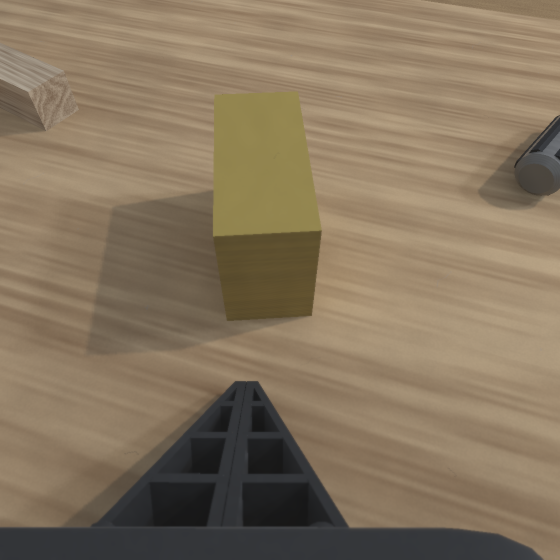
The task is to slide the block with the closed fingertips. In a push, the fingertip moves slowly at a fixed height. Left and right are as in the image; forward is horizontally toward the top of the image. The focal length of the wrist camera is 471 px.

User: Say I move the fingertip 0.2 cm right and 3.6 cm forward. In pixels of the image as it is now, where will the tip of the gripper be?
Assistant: (256, 297)

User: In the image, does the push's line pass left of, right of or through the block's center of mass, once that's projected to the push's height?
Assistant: Through it

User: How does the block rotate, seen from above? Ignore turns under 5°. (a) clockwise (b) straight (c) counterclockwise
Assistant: b
